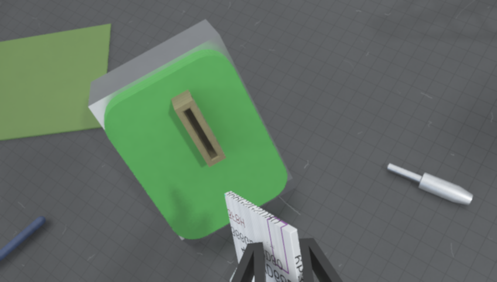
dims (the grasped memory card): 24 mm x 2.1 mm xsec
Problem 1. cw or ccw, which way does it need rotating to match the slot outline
ccw

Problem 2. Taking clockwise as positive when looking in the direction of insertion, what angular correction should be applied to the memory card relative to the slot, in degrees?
-19°

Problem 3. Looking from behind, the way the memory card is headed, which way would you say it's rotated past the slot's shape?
Clockwise.

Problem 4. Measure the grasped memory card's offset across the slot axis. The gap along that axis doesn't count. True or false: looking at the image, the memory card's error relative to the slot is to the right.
False

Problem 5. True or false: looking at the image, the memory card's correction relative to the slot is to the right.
True

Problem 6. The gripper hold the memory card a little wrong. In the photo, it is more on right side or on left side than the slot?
Left side

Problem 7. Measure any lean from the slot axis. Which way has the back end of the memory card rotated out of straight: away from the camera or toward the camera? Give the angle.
Toward the camera, 4°

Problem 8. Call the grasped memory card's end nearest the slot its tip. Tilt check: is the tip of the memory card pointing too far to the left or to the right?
left
